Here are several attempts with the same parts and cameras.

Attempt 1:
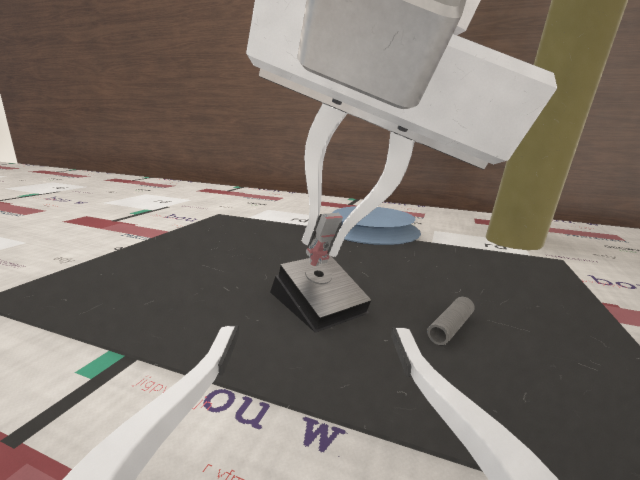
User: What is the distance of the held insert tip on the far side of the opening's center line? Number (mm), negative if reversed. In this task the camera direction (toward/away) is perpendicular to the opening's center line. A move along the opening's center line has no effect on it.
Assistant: -1
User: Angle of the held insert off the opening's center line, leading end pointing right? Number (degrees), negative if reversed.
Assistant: -6
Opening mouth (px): [318, 273]
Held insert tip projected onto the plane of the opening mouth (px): [311, 272]
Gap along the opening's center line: 9 mm

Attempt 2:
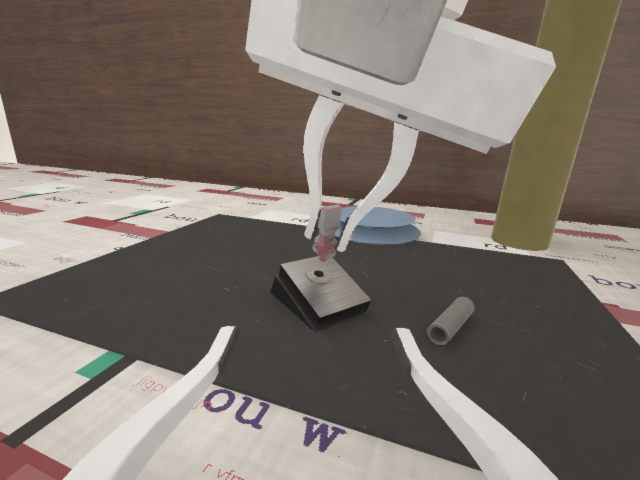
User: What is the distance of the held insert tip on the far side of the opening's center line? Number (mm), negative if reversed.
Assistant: +2
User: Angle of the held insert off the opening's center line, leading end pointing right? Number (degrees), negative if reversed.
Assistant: +4
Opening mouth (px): [318, 273]
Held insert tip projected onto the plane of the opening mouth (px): [319, 272]
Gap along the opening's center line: 12 mm

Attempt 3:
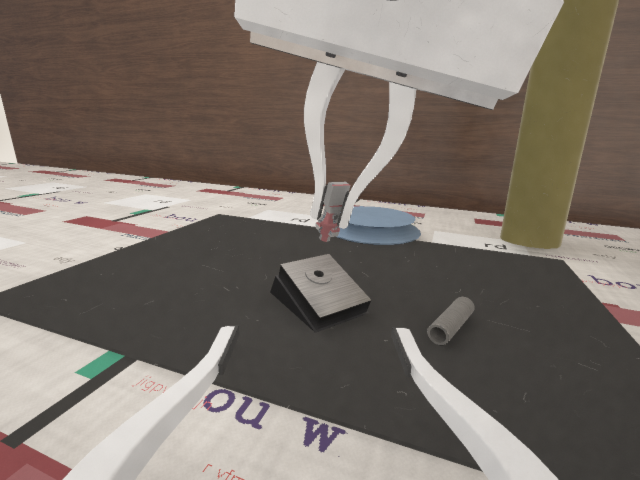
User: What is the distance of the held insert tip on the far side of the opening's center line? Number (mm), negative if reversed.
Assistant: +2
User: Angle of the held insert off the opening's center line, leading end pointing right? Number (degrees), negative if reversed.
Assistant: 0
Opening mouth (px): [318, 273]
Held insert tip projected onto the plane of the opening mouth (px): [316, 270]
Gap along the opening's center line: 28 mm

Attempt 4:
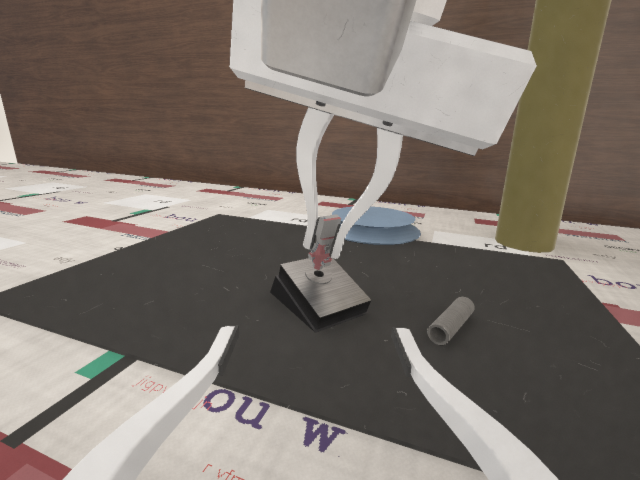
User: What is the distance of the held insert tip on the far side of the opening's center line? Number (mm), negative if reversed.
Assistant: -2
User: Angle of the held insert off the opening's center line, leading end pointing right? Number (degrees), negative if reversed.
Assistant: 0
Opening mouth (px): [318, 273]
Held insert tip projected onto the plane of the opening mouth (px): [315, 274]
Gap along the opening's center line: 7 mm

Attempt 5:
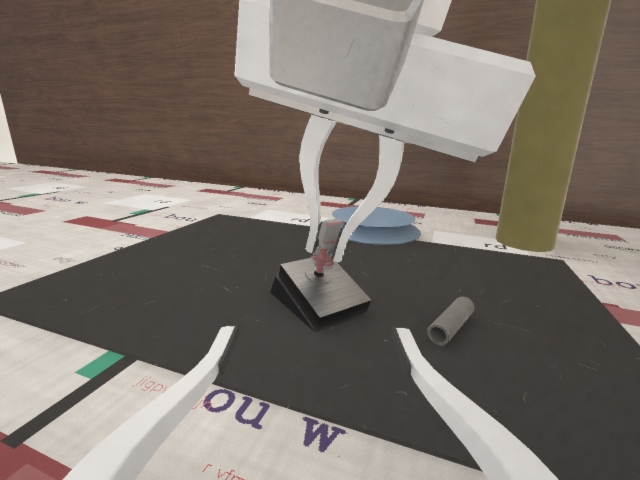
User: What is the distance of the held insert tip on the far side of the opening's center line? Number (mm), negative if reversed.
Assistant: 0
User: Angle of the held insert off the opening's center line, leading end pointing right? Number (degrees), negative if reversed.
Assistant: 0
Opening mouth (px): [318, 273]
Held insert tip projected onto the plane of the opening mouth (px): [318, 273]
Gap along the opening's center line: 3 mm

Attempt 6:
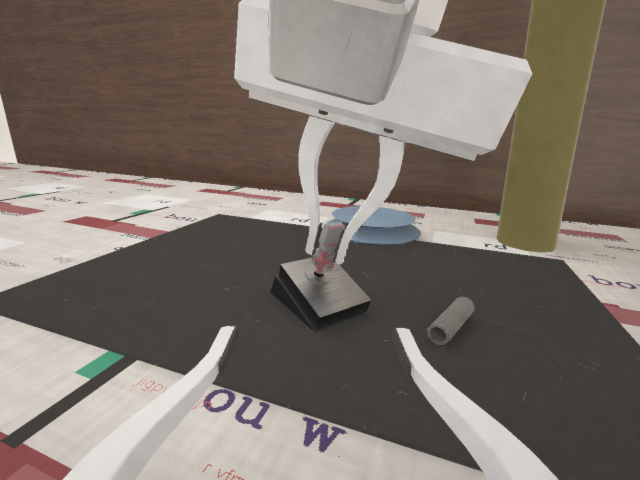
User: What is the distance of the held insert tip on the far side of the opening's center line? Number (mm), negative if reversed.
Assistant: 0
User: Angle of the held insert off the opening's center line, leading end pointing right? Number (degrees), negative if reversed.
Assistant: -2
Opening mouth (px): [318, 273]
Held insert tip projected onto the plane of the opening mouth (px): [318, 273]
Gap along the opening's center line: 3 mm

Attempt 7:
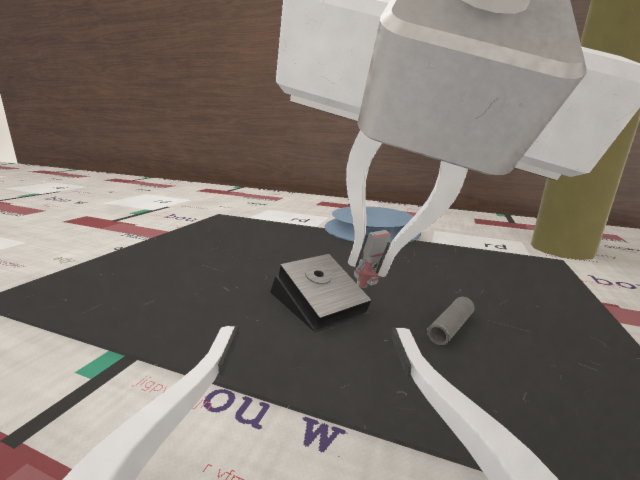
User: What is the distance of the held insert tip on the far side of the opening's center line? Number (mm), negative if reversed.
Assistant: -11
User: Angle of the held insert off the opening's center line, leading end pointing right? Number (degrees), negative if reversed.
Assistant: +1
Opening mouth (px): [318, 273]
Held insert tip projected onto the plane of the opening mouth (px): [357, 297]
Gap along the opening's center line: 12 mm
